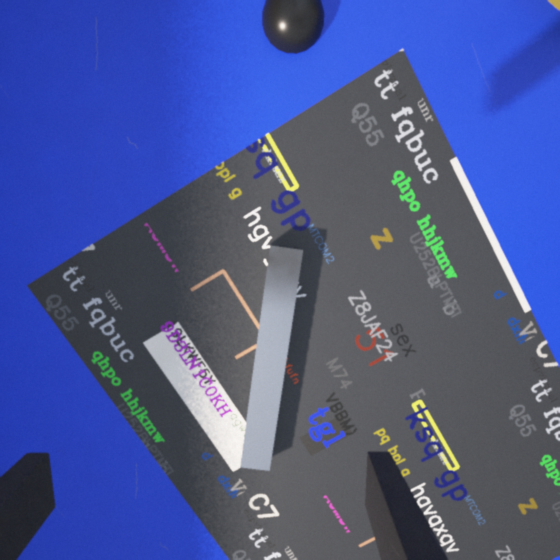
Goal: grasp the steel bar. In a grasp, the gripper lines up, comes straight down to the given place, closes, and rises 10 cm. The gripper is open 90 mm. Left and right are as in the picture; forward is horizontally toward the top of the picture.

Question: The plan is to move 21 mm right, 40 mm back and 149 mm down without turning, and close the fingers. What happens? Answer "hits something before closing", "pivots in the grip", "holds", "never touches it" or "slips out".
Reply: holds

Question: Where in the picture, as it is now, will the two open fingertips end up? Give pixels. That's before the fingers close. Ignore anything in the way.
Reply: (213, 380) and (345, 380)

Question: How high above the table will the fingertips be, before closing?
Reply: 3 mm
